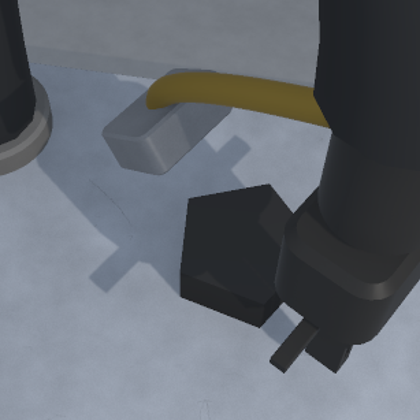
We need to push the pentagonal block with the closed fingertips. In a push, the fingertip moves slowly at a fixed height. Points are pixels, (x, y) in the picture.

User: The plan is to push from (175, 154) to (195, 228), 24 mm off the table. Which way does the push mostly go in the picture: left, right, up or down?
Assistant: down

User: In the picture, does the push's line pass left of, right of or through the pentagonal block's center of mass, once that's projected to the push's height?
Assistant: Left of it

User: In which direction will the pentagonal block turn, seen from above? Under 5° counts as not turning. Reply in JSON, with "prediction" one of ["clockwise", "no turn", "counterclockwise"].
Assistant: {"prediction": "counterclockwise"}
